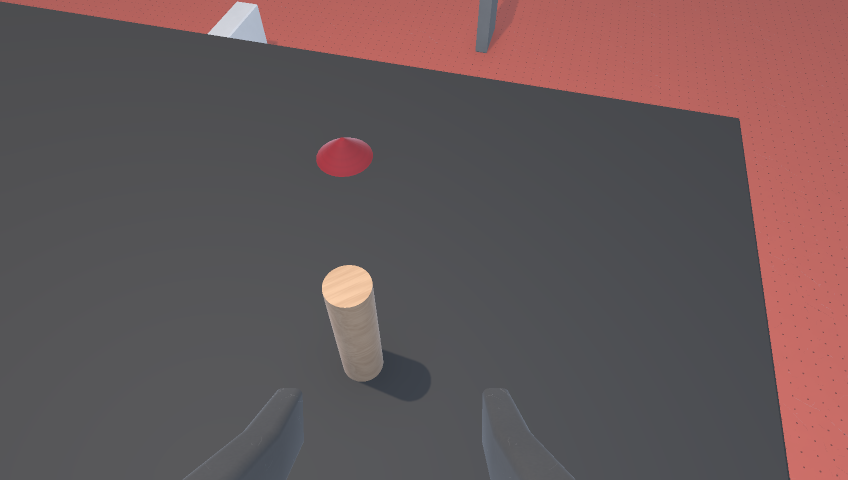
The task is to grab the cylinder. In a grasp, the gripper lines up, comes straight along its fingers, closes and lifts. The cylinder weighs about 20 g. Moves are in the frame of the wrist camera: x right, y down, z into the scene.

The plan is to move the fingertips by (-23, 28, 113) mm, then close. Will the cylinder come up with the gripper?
No

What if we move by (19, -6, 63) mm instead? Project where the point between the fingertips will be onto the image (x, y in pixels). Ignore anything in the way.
(446, 353)

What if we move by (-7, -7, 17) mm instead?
(373, 379)

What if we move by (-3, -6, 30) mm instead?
(390, 373)
